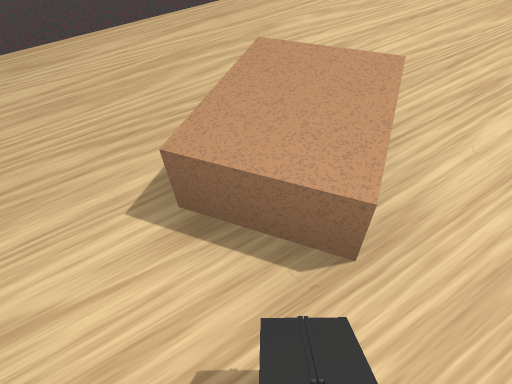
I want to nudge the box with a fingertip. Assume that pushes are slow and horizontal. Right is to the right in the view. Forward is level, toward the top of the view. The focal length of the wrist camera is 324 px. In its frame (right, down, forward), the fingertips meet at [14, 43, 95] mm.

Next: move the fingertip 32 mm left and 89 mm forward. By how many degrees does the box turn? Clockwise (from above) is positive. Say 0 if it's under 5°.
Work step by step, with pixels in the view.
The push goes from [303, 337] to [219, 144].
In the view, it goes mostly up.
The center of mass is at [297, 127]. Projected to the push's height, it's at [299, 111].
The push's line passes left of the center of mass.
Pushing up, left of the center of mass, turns it clockwise.
Answer: 19

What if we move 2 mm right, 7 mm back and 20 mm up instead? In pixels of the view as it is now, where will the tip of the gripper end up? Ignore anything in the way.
[321, 338]

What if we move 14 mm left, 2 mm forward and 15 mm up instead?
[255, 309]

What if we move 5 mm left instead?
[286, 337]

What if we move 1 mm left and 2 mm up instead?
[299, 335]

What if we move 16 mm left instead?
[249, 338]

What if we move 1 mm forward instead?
[301, 334]

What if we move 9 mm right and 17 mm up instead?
[341, 314]
